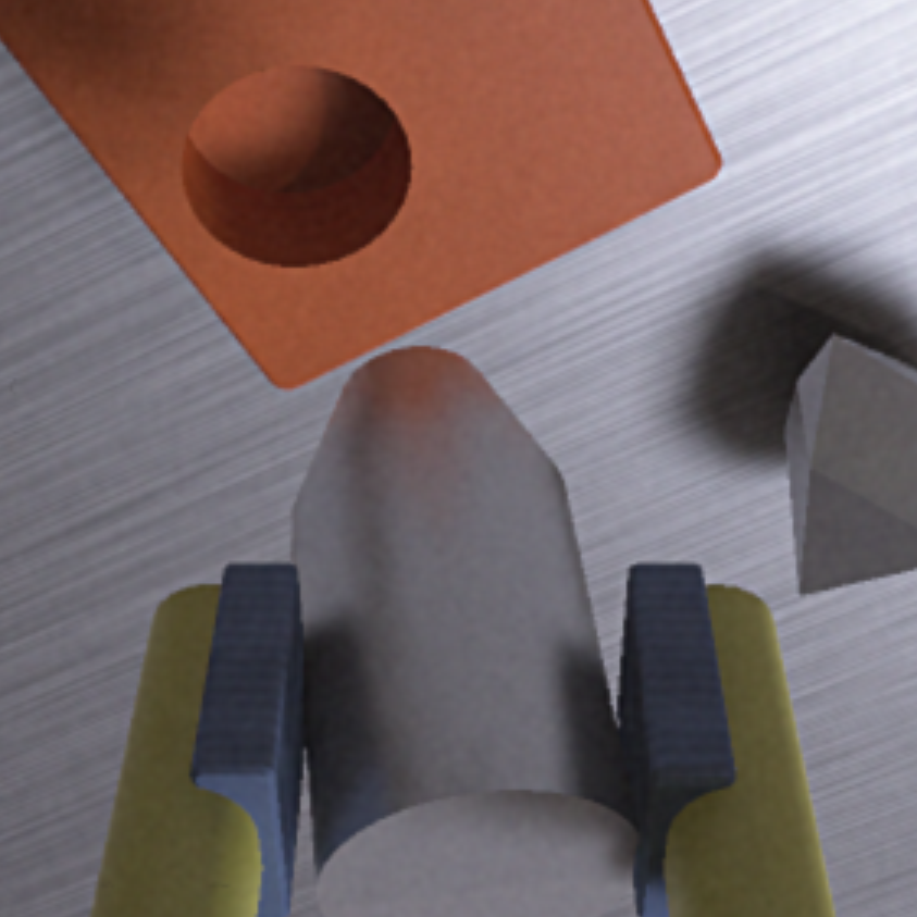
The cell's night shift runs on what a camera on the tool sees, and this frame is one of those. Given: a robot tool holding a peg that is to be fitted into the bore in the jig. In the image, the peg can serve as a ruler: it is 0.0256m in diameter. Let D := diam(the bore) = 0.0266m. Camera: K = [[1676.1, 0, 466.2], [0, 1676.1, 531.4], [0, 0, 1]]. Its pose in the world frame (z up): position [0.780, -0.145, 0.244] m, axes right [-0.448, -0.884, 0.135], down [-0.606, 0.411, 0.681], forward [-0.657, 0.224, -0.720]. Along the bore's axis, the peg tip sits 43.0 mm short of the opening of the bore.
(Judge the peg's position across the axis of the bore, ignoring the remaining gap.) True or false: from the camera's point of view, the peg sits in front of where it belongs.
False
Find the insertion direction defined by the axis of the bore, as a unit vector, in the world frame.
[0.00, 0.00, -1.00]
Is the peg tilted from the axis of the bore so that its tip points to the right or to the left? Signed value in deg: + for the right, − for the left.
1.2
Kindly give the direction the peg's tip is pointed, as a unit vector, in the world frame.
[0.09, -0.06, -0.99]
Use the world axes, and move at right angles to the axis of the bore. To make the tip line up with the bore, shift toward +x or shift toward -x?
+x
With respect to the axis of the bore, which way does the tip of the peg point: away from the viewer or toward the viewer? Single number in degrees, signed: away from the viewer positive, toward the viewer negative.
-6.0
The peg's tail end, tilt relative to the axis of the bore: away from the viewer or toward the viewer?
Away
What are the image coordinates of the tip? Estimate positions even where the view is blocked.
(413, 400)
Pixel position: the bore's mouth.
(297, 171)
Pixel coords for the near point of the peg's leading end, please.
(406, 347)
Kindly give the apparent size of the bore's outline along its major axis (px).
230 px
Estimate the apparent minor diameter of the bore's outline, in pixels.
200 px
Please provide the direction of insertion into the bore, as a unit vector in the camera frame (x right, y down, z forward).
[-0.13, -0.68, 0.72]
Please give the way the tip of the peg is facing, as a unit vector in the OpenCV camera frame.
[-0.12, -0.76, 0.64]
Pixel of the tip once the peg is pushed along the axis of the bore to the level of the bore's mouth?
(372, 169)
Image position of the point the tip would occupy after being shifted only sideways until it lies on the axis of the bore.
(325, 404)
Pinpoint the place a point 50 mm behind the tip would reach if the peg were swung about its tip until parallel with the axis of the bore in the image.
(486, 810)
